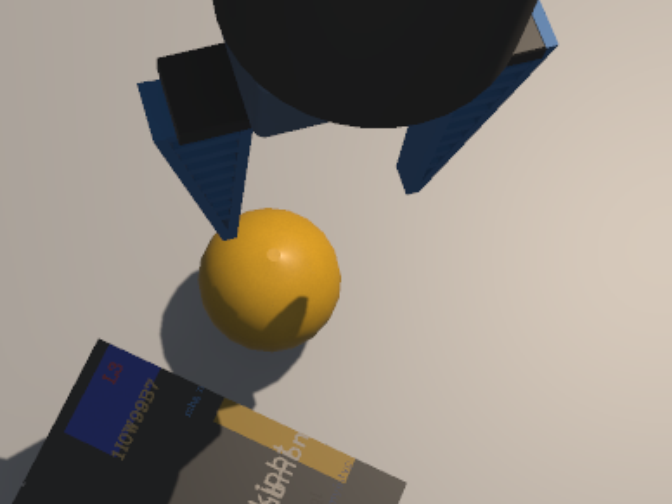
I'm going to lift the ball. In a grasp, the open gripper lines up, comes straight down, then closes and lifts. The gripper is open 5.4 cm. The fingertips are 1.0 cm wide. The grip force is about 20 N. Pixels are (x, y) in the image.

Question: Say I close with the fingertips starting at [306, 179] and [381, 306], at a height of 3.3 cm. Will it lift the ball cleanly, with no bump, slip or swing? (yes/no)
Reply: no
